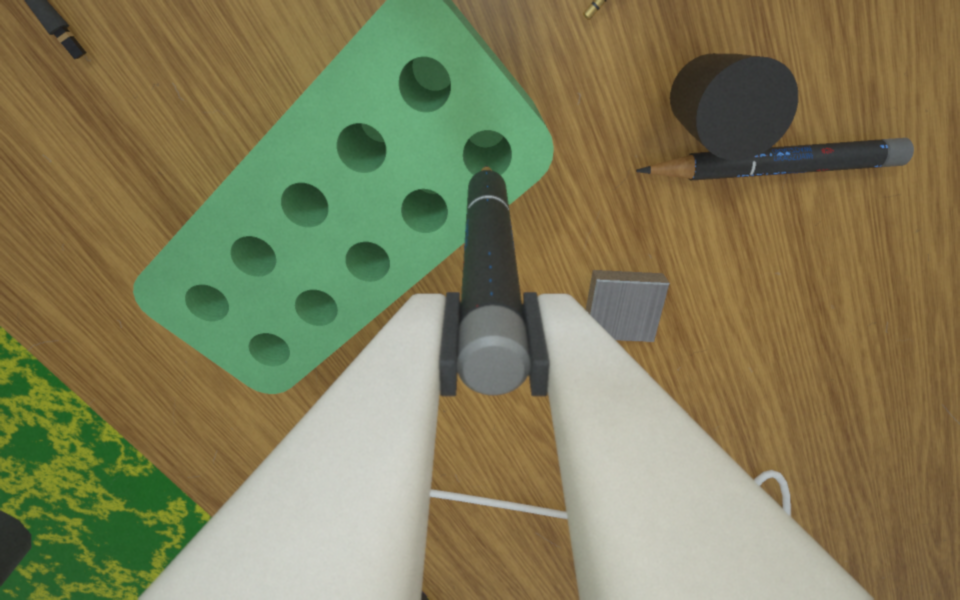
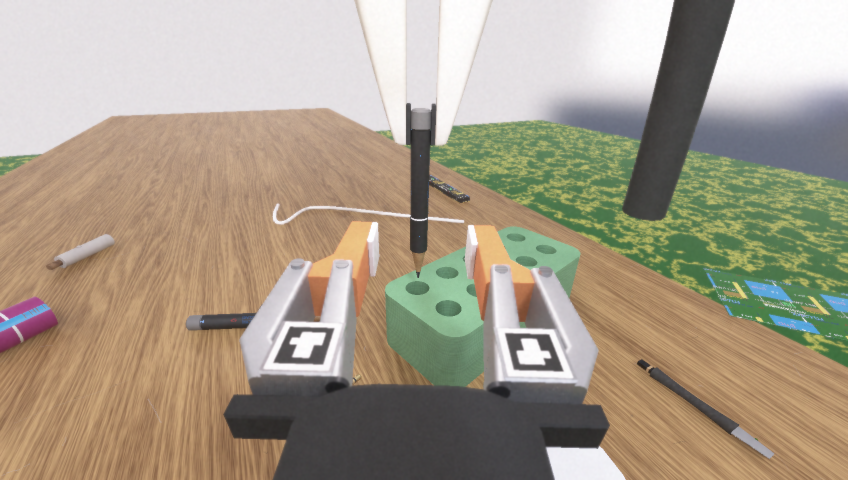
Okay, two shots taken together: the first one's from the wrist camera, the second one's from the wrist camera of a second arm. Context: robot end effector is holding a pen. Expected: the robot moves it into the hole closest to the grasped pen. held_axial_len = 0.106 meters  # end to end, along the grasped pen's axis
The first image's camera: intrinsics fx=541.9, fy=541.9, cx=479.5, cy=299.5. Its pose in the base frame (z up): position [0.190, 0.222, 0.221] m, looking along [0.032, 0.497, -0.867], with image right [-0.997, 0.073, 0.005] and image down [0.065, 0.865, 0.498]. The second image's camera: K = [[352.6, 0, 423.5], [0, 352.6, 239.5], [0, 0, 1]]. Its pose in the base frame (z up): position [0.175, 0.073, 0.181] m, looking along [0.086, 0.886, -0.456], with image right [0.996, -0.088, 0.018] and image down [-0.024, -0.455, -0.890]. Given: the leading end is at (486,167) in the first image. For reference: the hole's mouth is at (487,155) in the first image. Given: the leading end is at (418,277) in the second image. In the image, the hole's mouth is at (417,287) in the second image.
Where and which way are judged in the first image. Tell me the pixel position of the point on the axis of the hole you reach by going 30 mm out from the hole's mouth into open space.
(489,183)

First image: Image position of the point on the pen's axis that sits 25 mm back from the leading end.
(487,192)

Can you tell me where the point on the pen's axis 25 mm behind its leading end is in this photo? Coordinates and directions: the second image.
(418,244)

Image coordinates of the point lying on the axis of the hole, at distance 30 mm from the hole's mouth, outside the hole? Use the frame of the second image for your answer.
(417,248)

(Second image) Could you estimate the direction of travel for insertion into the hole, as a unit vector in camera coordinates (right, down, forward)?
[-0.02, 0.89, 0.46]

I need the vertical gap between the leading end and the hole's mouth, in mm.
6.8

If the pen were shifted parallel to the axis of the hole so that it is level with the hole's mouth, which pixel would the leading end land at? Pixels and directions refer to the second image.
(418,286)

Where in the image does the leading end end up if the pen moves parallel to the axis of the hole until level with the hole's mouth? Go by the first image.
(486,161)

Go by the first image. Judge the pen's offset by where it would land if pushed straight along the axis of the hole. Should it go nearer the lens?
Yes

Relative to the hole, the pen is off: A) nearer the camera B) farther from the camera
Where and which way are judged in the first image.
B

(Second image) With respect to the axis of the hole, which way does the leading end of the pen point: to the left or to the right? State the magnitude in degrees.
0.3 degrees left
